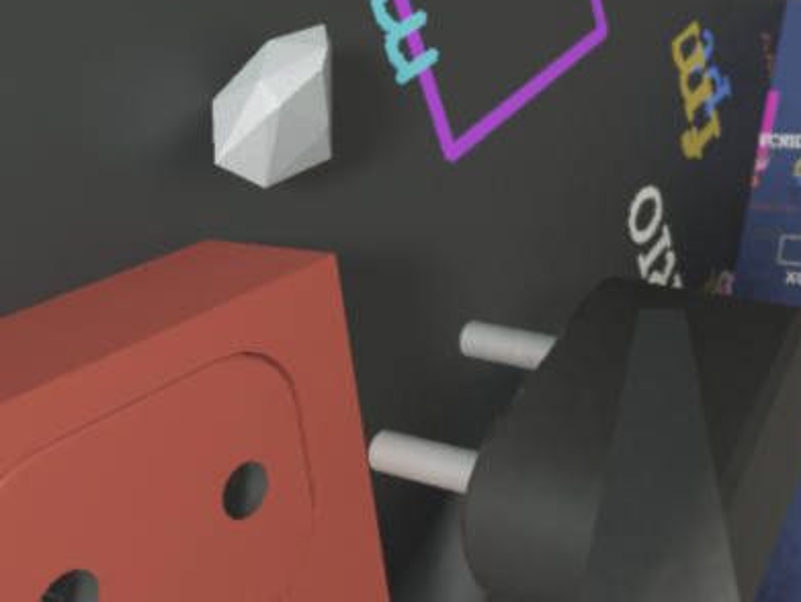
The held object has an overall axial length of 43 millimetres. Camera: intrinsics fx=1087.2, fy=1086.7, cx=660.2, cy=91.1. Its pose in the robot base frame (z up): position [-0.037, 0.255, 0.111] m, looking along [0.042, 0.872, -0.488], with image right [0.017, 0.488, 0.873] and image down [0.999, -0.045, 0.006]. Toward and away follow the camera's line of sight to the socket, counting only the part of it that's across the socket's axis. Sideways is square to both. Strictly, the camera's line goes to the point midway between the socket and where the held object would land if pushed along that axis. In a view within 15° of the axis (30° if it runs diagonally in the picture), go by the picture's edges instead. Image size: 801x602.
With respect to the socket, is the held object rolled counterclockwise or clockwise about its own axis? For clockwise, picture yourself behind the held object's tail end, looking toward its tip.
counterclockwise
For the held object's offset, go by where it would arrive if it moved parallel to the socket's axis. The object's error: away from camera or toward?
Away from the camera.
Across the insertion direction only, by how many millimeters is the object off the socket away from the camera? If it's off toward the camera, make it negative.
+26.1 mm
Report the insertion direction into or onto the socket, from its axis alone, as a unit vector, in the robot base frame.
[0.00, 0.00, -1.00]
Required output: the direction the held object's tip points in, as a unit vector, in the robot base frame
[-0.08, -0.10, -0.99]
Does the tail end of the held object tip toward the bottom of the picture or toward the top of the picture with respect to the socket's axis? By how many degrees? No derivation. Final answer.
down, 1.2°
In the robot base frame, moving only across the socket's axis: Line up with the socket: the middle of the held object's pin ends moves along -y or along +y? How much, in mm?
-y, 32.6 mm
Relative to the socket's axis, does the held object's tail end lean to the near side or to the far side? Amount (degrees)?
far side, 7.3°
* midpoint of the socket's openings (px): [164, 542]
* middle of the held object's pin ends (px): [425, 389]
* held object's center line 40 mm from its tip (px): [745, 461]
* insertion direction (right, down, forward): [-0.87, -0.01, 0.49]
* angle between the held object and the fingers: 68.4°
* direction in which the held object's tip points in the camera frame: [-0.92, -0.08, 0.39]
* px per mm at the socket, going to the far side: 8.6
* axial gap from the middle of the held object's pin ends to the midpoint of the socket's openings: 3.4 mm
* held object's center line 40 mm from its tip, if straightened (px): [731, 445]
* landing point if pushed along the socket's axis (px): [403, 385]
